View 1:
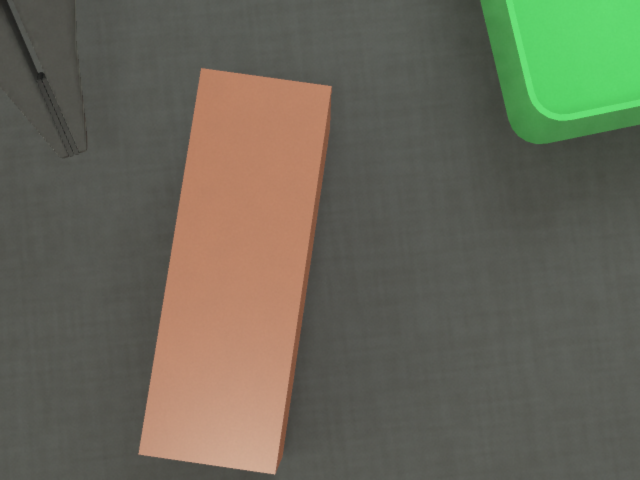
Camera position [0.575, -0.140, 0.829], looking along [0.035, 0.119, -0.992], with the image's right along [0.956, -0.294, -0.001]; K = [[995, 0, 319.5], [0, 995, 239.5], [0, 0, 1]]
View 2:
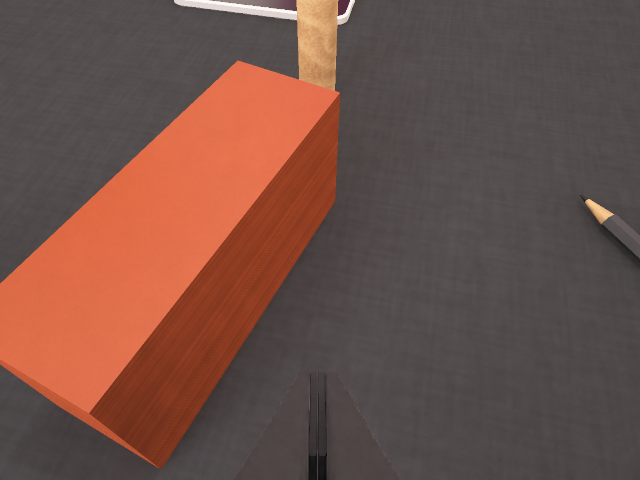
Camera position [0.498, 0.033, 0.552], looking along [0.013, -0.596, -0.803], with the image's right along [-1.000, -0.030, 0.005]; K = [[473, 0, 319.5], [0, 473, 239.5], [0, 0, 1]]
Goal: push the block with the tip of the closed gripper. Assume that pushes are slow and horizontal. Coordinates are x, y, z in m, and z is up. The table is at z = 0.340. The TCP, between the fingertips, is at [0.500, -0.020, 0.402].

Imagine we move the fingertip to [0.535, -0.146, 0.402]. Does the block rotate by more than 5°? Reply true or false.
true
